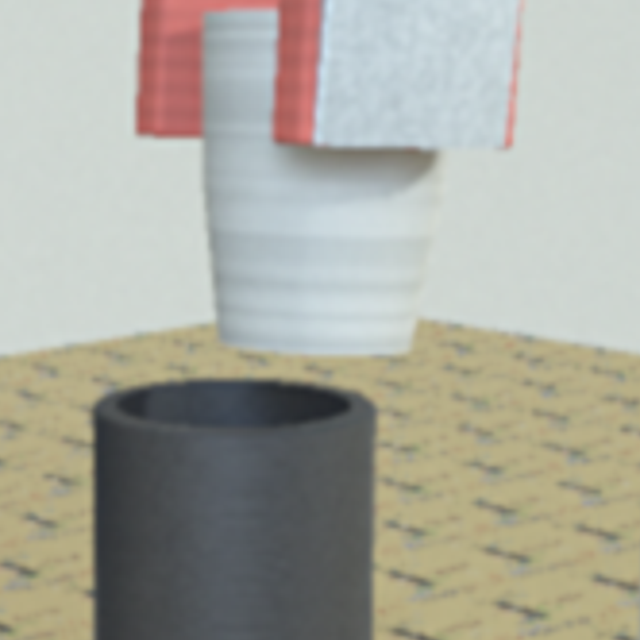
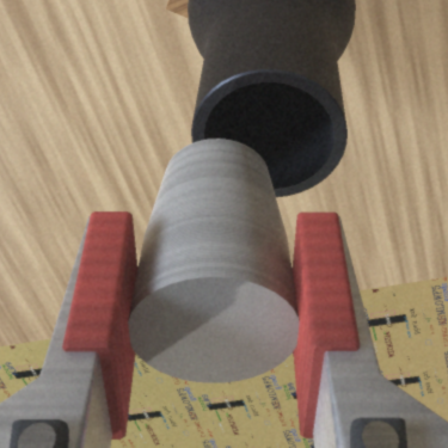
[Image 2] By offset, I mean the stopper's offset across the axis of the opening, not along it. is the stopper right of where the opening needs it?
no

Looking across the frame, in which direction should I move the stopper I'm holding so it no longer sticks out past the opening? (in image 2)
To the right.

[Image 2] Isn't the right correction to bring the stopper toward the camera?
Yes

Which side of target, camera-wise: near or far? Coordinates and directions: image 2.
Far.

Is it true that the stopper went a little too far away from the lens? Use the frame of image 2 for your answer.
Yes

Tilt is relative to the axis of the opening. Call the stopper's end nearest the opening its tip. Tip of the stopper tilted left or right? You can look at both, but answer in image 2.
Left

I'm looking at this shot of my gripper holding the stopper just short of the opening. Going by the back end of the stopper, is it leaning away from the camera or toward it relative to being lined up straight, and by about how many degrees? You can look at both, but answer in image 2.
Away from the camera, 5°

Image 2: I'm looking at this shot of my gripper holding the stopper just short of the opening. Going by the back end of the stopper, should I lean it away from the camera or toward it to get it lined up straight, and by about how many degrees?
Toward the camera, 5°
